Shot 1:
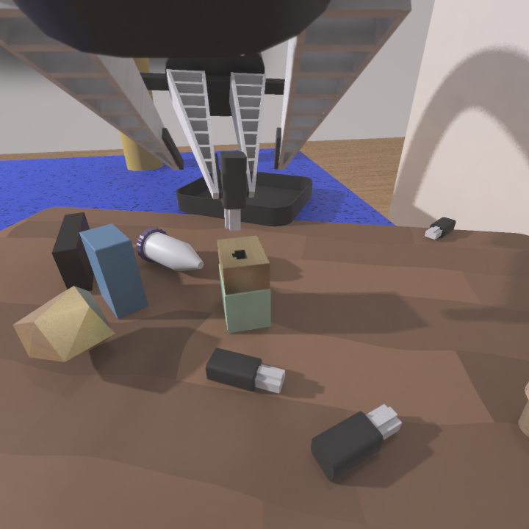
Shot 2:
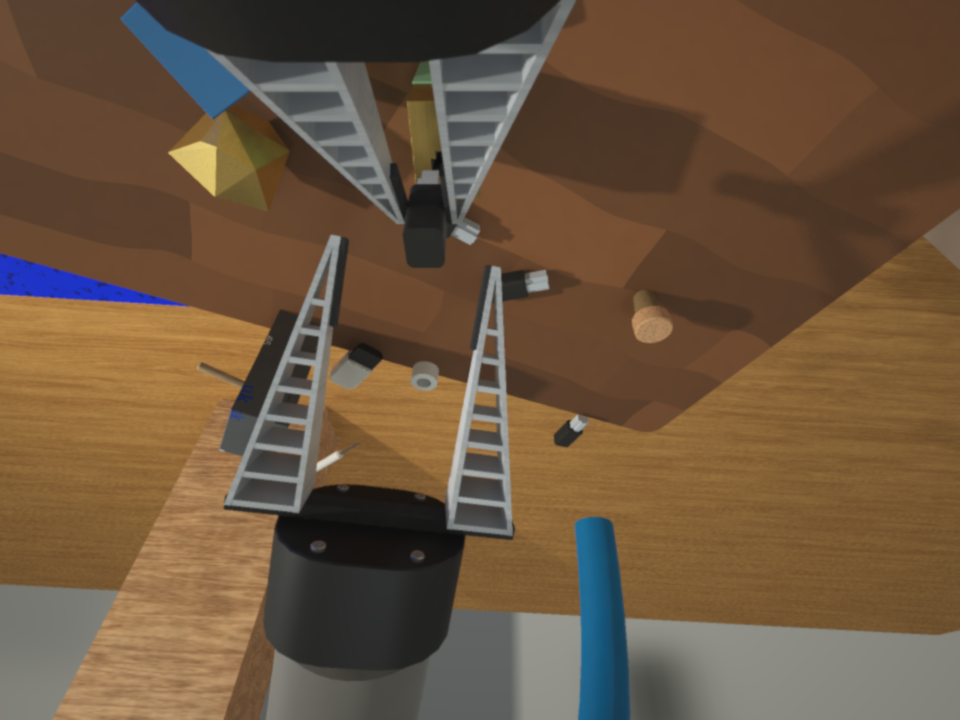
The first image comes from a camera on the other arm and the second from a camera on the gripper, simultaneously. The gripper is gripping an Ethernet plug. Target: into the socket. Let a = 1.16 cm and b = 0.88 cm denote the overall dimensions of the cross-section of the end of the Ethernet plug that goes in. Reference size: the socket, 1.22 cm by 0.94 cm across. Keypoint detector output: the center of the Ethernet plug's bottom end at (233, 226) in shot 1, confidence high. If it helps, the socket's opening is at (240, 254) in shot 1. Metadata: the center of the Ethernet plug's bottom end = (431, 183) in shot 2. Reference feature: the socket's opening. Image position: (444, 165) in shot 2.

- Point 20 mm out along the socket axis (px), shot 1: (239, 227)
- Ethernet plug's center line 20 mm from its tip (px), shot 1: (233, 196)
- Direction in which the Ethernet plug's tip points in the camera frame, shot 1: [-0.04, 0.85, 0.53]
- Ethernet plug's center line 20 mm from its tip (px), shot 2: (428, 210)
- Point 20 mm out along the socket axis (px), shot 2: (439, 187)
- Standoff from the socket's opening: 20 mm
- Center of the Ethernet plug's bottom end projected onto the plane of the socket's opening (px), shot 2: (436, 161)
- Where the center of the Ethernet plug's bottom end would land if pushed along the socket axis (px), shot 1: (235, 254)
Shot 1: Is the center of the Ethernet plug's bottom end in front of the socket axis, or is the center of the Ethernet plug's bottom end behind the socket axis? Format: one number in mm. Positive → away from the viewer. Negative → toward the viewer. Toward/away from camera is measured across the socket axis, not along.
1
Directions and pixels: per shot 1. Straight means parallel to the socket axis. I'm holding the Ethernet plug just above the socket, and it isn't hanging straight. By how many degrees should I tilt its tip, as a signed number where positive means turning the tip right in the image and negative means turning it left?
3°
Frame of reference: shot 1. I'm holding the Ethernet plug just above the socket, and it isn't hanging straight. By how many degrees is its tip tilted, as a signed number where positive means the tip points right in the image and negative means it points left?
-3°
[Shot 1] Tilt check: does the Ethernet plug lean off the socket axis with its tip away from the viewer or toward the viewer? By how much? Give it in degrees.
1° away
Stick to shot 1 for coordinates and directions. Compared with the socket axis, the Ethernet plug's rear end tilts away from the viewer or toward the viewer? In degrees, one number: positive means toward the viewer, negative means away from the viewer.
1
